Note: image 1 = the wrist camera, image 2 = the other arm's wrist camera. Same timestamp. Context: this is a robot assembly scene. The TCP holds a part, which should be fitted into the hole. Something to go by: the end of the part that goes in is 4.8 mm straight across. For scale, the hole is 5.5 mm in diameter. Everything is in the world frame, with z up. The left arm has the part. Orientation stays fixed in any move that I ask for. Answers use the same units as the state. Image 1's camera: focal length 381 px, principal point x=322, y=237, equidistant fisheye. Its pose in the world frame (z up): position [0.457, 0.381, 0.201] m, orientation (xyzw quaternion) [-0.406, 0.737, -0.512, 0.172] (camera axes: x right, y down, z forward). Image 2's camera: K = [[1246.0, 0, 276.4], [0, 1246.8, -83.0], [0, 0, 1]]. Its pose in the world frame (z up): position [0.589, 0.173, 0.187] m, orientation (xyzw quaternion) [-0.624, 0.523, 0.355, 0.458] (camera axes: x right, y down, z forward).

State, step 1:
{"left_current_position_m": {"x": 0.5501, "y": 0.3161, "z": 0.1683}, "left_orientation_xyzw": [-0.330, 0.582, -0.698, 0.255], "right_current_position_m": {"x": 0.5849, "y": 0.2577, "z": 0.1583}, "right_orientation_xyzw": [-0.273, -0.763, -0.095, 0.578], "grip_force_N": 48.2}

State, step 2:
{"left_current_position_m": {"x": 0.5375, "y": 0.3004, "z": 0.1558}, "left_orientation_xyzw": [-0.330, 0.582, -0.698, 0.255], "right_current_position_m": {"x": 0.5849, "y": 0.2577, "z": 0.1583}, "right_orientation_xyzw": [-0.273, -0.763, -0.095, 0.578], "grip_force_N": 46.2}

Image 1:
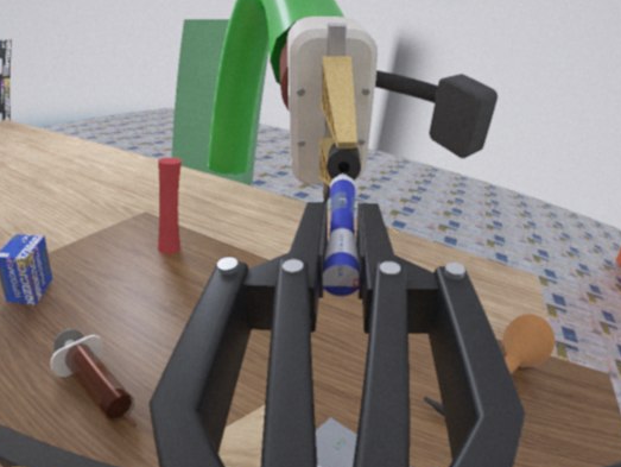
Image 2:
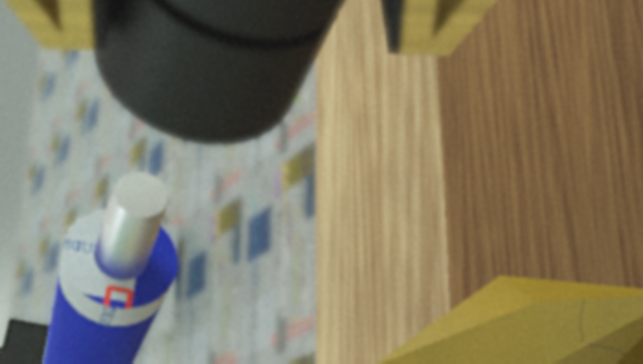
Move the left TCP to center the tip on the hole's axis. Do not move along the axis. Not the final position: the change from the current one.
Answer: {"x": -0.0001, "y": -0.0002, "z": 0.0001}
